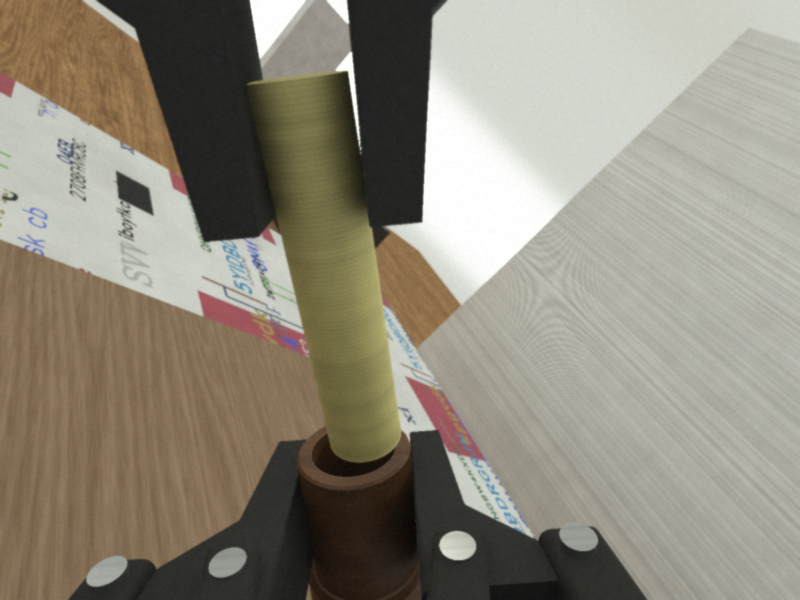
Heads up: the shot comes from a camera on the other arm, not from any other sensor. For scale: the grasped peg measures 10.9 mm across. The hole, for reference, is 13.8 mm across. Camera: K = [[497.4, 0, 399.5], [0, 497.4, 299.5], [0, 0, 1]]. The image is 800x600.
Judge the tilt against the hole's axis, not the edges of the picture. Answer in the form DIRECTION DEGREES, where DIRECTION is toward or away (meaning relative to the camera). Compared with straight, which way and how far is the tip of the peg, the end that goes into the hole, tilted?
away 7

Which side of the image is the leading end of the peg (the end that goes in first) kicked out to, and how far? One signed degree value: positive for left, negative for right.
-3°

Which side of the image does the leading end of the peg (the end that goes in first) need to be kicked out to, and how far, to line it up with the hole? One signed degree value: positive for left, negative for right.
3°

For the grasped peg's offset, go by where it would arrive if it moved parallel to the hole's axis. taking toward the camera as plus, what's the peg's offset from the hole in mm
+5 mm

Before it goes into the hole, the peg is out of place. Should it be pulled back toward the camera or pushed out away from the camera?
Pushed out

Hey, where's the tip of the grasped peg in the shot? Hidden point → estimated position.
(365, 435)

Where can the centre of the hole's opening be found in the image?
(353, 448)

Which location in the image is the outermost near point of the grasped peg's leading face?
(369, 461)

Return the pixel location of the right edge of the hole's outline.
(395, 442)

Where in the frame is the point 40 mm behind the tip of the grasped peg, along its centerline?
(315, 170)

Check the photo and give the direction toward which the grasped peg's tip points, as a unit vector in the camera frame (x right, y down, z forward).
[0.11, 0.88, 0.46]

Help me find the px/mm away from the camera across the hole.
3.7

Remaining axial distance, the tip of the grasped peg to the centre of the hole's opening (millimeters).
6 mm

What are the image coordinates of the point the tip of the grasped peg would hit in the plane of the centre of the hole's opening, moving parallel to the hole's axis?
(369, 468)

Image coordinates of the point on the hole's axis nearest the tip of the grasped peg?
(350, 417)
